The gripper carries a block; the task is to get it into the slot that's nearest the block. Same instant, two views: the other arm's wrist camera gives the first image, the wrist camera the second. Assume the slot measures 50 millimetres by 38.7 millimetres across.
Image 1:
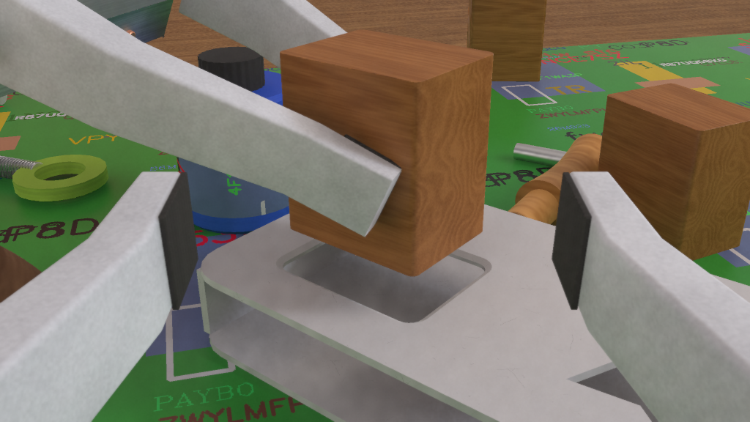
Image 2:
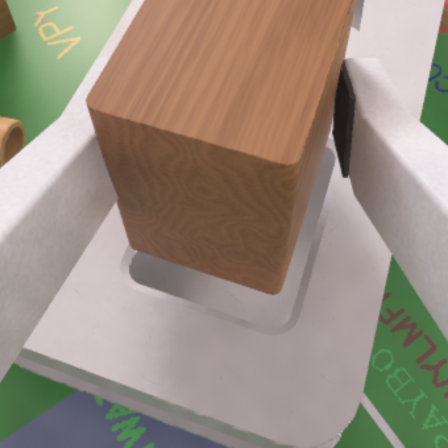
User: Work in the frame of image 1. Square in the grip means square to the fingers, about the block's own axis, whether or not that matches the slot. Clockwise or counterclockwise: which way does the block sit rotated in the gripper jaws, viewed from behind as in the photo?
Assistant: Clockwise
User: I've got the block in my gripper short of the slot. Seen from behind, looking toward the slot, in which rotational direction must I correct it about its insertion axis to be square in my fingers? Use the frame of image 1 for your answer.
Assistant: Counter-clockwise
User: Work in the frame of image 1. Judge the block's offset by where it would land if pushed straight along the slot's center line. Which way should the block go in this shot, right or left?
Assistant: It should go left.
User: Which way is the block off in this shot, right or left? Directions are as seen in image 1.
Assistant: It's off to the right.
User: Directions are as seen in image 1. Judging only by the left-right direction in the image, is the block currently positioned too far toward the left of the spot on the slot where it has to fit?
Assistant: No
